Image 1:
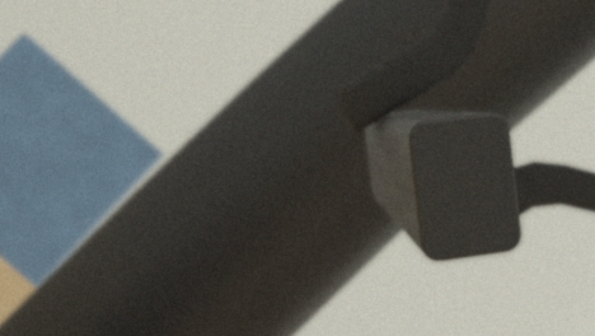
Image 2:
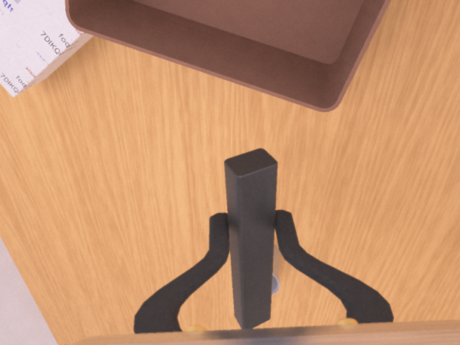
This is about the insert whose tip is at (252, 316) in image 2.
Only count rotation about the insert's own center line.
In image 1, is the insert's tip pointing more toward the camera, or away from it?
Toward
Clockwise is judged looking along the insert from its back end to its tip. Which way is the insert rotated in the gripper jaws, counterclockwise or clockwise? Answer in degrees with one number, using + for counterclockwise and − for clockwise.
24.4
